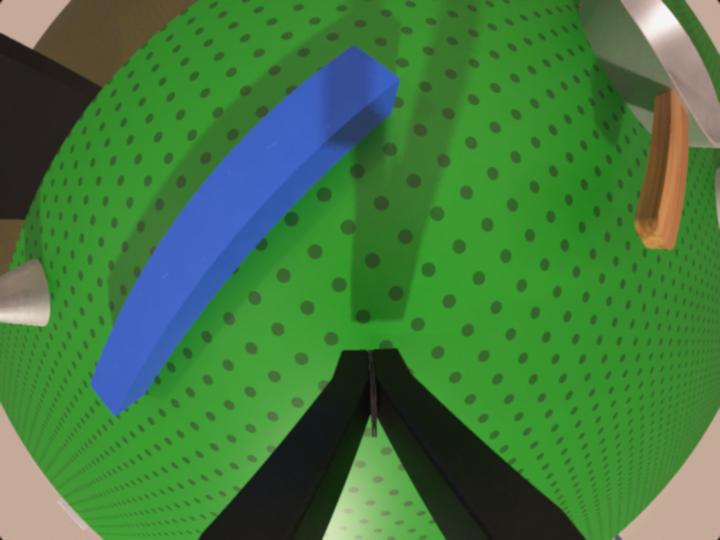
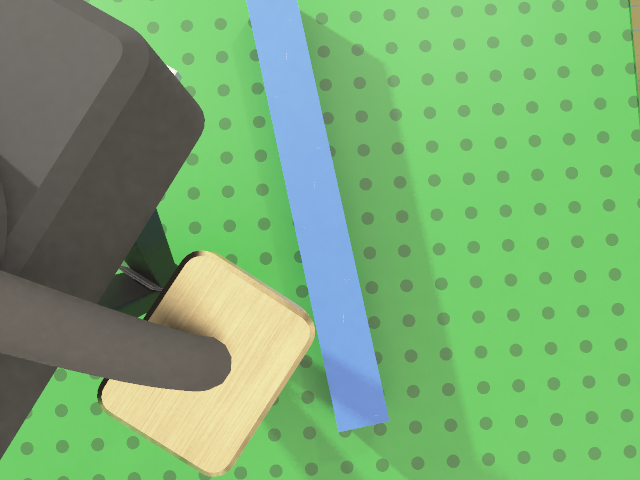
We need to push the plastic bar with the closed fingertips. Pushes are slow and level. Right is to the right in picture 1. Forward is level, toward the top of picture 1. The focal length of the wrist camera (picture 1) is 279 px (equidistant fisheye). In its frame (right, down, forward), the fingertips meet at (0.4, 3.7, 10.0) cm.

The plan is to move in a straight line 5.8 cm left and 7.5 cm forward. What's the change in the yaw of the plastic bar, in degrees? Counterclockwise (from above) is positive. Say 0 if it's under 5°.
24
